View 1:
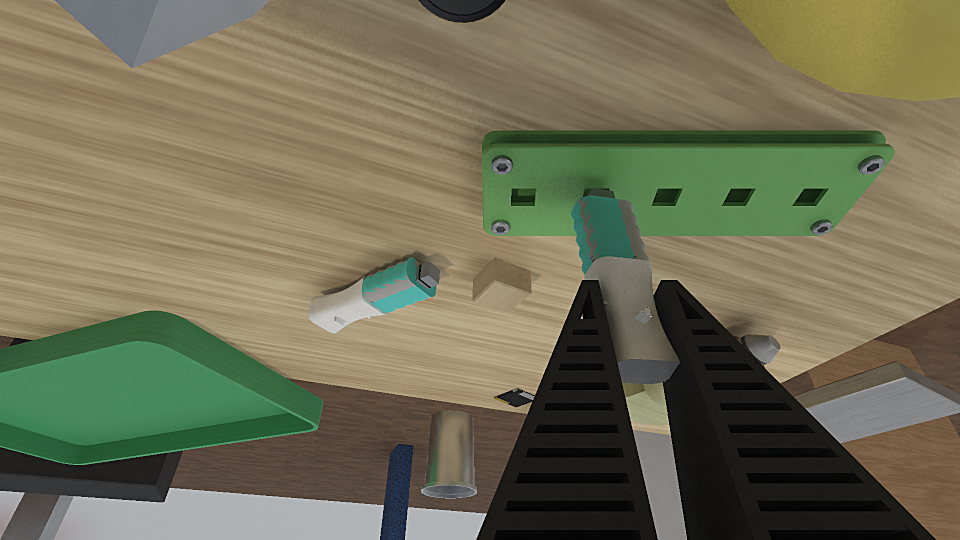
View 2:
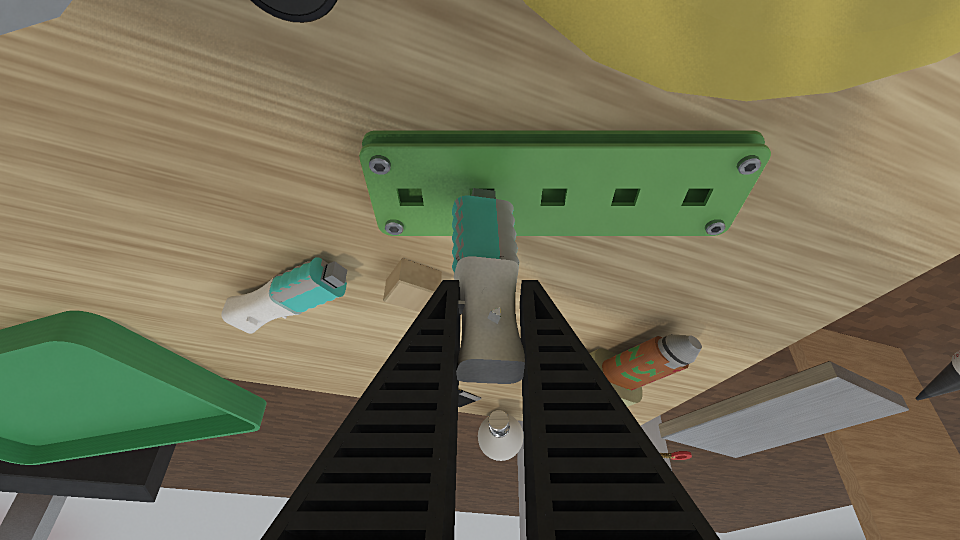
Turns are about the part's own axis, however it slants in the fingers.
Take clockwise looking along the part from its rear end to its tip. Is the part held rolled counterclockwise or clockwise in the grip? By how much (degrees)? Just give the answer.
13° clockwise
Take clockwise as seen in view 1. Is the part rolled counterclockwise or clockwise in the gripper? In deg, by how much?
13° clockwise
